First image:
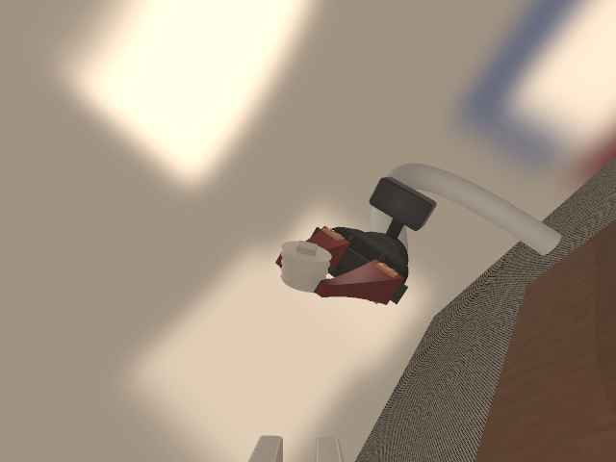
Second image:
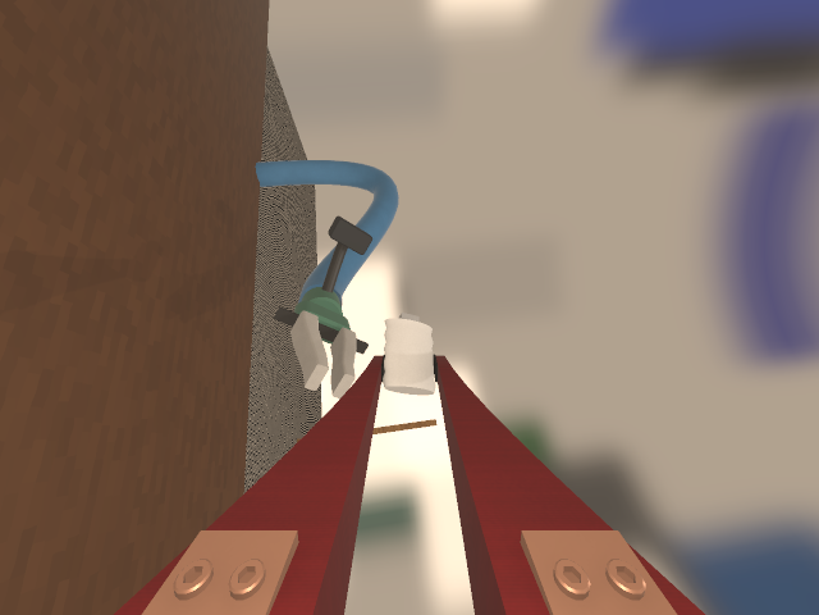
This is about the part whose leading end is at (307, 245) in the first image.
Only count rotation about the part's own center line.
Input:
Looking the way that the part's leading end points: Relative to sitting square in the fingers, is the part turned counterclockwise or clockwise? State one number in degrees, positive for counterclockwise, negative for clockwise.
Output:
-25
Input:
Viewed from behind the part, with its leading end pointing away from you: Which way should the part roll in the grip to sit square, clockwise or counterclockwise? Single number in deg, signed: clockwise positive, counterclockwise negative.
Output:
-25
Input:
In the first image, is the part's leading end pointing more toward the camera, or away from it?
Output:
toward
